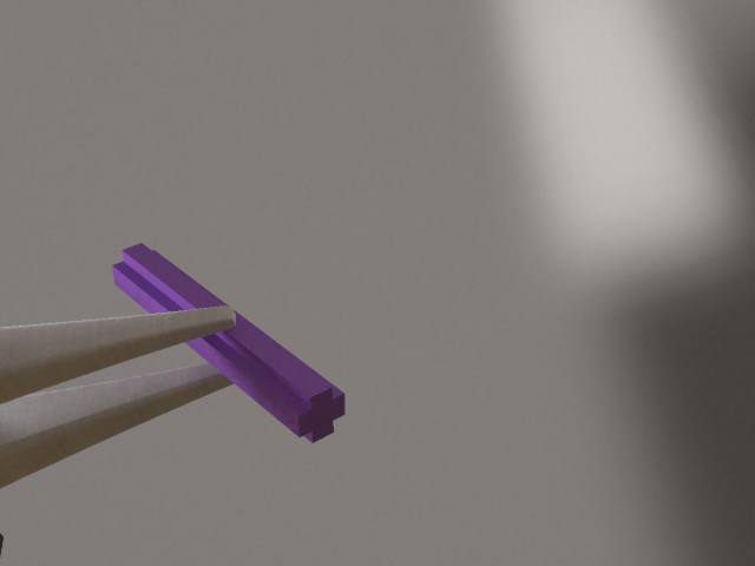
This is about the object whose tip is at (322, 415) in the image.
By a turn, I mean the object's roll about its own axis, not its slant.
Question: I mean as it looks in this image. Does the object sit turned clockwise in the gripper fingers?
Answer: Yes
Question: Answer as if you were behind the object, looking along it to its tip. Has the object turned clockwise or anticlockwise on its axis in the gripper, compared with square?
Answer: Anticlockwise
